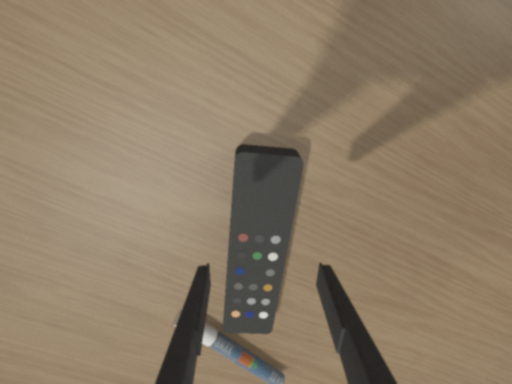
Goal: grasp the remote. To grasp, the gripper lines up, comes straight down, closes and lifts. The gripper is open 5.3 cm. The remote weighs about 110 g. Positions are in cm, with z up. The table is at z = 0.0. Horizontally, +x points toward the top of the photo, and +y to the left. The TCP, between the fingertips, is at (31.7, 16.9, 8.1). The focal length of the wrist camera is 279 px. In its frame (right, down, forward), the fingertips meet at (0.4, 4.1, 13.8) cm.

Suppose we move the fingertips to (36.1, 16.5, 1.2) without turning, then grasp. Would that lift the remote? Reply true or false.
false

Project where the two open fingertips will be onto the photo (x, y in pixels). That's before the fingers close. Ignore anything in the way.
(223, 146) and (305, 147)
